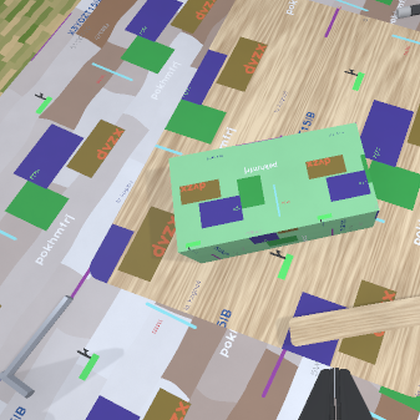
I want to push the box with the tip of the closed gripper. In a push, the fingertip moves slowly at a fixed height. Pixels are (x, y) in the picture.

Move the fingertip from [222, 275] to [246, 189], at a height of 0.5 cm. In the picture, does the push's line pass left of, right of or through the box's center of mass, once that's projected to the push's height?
Left of it

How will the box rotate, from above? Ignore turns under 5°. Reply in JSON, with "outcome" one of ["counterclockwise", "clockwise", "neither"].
{"outcome": "clockwise"}
